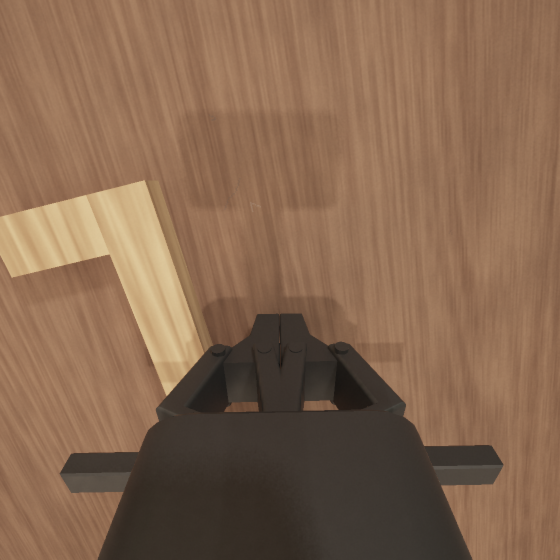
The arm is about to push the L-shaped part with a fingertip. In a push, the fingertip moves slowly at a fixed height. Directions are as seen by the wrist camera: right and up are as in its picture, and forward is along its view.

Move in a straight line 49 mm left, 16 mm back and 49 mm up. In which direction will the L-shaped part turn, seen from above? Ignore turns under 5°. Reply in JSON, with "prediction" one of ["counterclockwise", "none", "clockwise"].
{"prediction": "counterclockwise"}

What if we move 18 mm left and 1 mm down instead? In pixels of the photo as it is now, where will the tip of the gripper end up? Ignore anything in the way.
[235, 334]

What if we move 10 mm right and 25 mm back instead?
[310, 344]

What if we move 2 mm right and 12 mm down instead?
[285, 360]

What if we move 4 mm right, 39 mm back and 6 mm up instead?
[295, 333]

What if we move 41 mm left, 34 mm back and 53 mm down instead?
[144, 524]
